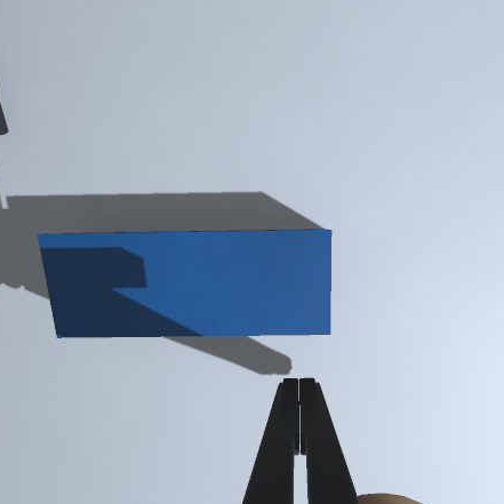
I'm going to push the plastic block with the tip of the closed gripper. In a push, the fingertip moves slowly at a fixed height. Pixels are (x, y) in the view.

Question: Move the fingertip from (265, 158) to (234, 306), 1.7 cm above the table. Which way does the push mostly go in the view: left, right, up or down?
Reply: down

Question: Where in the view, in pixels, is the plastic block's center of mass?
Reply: (198, 280)

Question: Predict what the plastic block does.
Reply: It slides, and turns clockwise by about 25° (seen from above).
